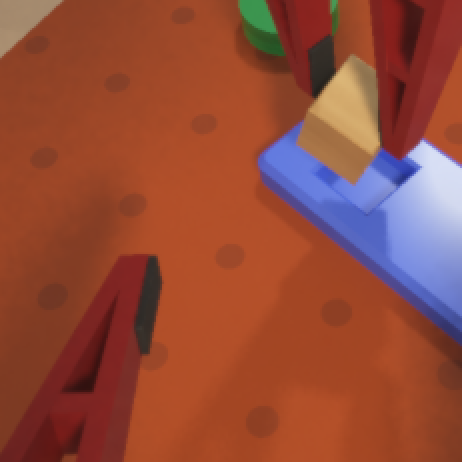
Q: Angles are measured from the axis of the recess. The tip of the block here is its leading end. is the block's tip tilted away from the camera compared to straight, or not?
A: yes
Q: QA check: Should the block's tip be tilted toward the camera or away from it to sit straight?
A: The tip should be tilted 19° toward the camera.
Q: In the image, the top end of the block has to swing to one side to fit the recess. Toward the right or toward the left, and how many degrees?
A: Toward the left, 11°
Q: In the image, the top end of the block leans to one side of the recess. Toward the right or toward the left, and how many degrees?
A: Toward the right, 11°
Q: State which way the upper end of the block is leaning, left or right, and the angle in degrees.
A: Right, 11 degrees
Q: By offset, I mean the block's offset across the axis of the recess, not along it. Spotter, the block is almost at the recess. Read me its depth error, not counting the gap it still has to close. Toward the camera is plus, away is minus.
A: +2.7 mm
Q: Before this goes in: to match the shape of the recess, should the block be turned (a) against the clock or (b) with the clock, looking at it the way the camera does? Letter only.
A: b
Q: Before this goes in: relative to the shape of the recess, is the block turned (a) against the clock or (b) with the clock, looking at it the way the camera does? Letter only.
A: a
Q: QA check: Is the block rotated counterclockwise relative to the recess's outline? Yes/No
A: Yes
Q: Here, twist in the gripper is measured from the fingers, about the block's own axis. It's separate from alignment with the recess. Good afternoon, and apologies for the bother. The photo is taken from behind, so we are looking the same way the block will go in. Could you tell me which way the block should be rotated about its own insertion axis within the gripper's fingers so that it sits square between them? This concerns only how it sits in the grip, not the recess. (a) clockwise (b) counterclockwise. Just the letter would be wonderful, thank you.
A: a
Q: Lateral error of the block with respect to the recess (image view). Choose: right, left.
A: Left
